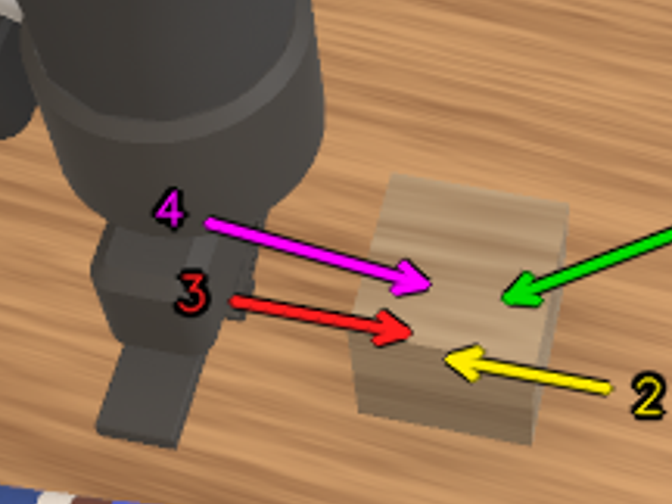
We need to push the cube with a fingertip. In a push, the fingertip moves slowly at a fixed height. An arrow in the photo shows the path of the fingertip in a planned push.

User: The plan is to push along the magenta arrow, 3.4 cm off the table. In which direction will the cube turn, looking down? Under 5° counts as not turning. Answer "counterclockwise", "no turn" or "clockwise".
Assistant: no turn

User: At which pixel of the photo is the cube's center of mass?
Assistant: [461, 310]

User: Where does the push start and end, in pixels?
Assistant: From [209, 223] to [423, 284]
